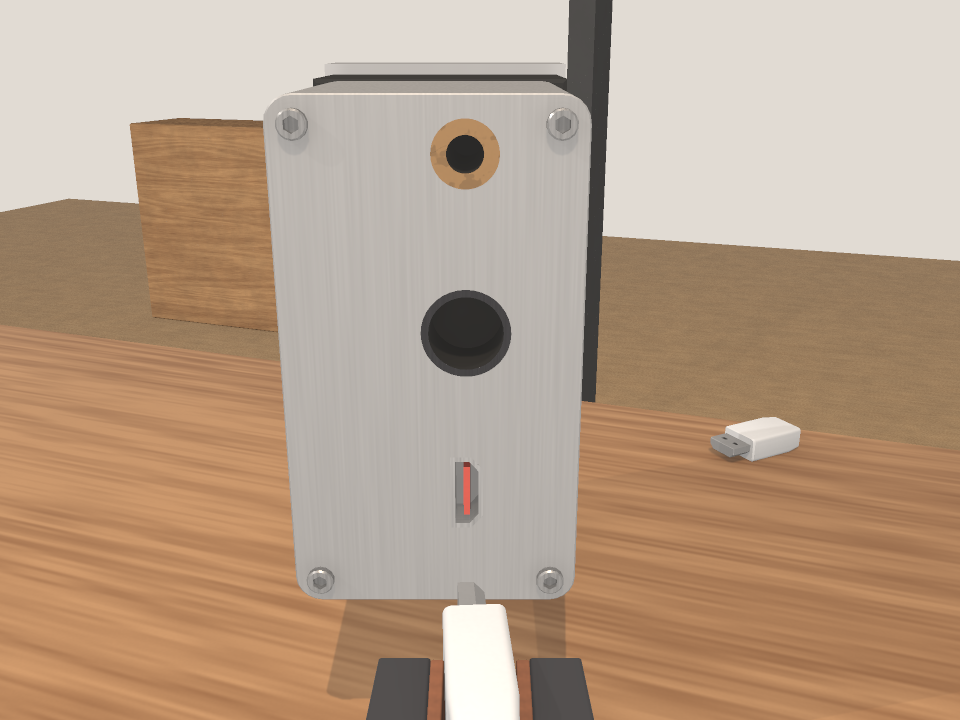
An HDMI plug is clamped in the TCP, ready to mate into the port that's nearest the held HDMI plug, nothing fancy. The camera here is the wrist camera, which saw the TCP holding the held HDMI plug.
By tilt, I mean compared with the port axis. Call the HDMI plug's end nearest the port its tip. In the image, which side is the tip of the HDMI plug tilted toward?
Left
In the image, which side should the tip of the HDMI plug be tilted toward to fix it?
Right
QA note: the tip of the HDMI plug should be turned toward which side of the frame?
Right
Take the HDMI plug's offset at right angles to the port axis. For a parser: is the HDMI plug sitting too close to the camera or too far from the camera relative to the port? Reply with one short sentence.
It is too far from the camera.
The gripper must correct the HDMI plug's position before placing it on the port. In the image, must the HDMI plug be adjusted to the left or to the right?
To the left
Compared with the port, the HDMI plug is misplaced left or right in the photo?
Right
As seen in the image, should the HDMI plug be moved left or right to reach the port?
Left
